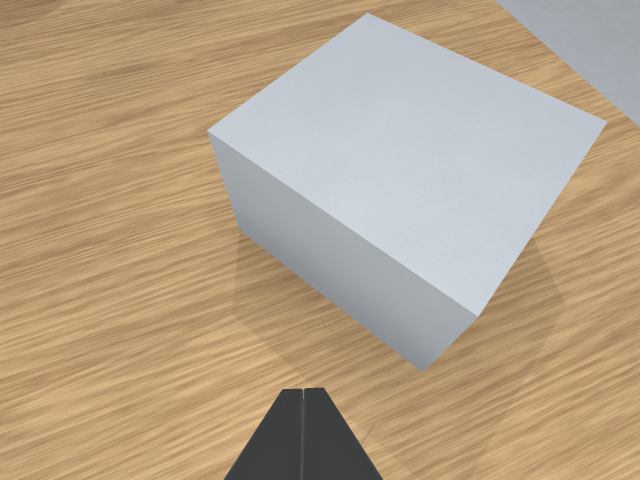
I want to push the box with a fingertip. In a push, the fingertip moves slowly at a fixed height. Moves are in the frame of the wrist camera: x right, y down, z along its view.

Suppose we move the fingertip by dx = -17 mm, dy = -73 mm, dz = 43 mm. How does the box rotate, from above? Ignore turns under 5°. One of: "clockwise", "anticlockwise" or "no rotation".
clockwise

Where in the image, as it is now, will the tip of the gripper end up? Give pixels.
[262, 150]

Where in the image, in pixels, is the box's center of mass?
[393, 184]

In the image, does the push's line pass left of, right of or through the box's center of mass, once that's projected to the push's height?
Left of it

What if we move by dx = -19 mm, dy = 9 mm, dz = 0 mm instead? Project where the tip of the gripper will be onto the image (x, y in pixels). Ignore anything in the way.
[228, 432]

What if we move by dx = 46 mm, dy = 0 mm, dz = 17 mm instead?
[460, 375]

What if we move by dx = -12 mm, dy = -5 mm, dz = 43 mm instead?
[275, 337]

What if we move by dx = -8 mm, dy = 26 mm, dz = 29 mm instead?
[282, 441]
